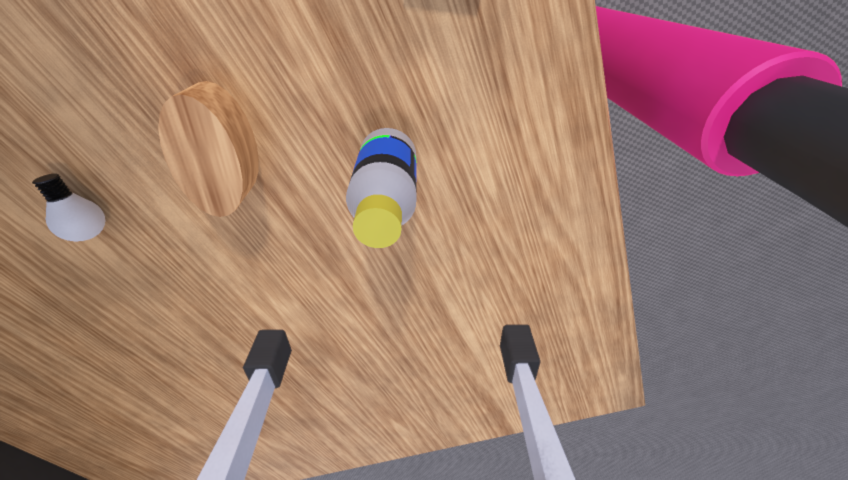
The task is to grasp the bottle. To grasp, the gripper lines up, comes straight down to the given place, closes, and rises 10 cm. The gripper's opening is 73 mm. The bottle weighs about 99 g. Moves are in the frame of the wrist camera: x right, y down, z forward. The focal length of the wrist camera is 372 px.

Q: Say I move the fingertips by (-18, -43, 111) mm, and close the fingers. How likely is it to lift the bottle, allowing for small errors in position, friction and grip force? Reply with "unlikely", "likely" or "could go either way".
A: could go either way

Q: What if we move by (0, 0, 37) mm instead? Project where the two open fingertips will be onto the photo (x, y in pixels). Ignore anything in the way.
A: (319, 317) and (483, 314)

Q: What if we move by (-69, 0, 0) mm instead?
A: (87, 340) and (299, 335)

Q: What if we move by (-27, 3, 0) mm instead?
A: (211, 347) and (423, 342)
